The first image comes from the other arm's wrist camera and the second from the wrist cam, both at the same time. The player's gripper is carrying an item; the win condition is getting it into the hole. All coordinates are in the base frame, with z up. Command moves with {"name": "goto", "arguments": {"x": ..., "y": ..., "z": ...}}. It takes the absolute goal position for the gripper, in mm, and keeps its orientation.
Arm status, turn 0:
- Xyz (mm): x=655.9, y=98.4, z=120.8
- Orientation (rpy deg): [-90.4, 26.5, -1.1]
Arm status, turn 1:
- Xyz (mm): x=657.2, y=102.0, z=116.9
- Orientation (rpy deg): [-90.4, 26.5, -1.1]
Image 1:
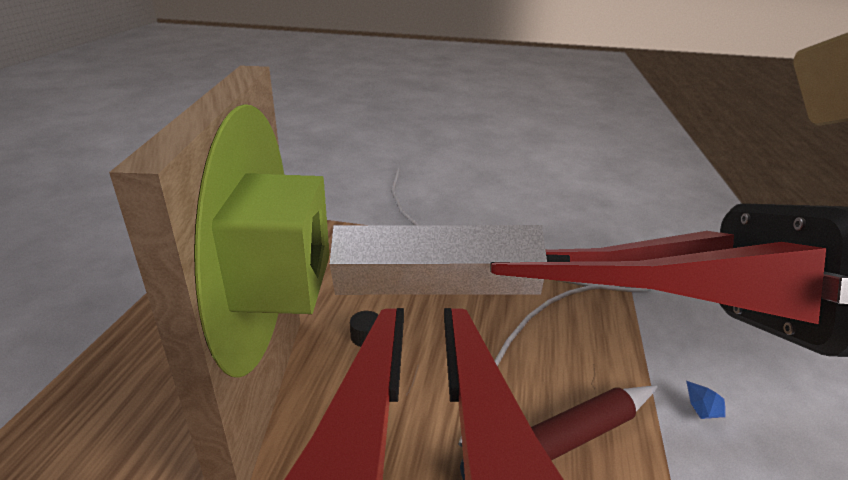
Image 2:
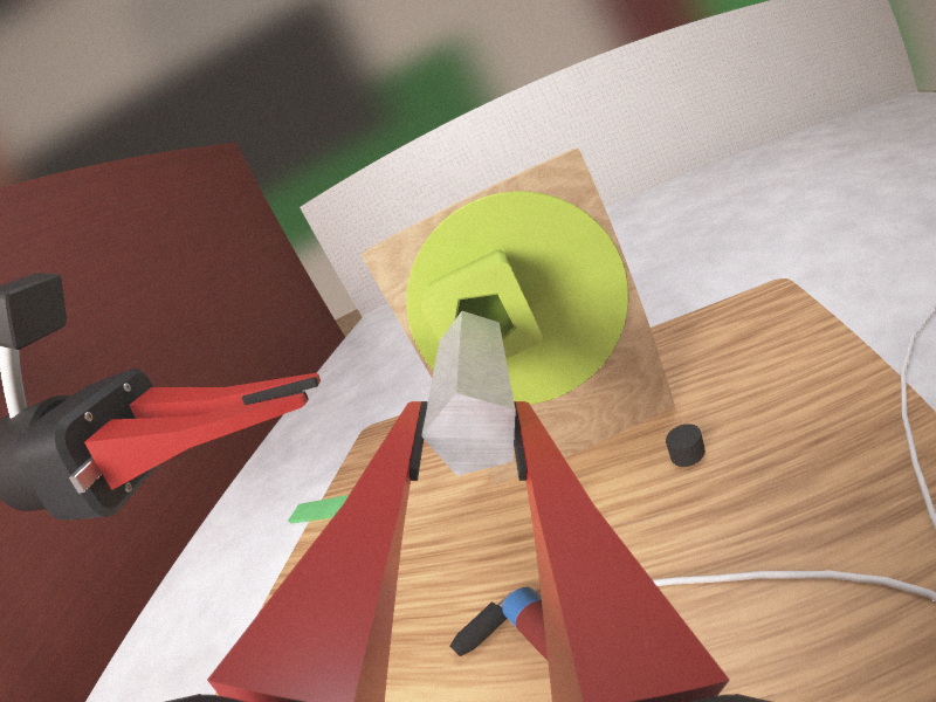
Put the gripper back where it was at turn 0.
{"name": "goto", "arguments": {"x": 655.9, "y": 98.4, "z": 120.8}}
